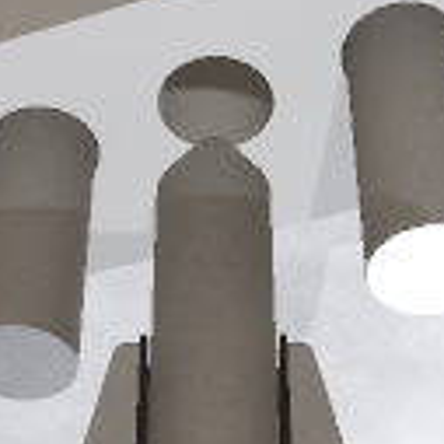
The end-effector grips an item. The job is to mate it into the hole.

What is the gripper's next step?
It's lined up and straight, so guide it straight in.

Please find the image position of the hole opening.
x=215, y=103

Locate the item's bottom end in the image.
x=213, y=148

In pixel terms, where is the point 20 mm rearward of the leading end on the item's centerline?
x=213, y=271

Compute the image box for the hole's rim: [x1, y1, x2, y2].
[157, 56, 273, 148]

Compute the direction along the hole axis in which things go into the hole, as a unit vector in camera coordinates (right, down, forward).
[0.00, -0.80, 0.60]

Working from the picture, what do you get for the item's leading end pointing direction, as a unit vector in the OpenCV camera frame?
[0.00, -0.80, 0.60]

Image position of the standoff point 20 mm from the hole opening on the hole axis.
x=215, y=219

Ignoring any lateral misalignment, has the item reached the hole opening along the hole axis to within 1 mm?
No

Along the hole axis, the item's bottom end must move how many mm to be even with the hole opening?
8 mm

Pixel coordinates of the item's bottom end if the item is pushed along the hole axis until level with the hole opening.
x=213, y=103

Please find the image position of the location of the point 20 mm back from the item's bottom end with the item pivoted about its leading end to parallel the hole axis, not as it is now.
x=213, y=271
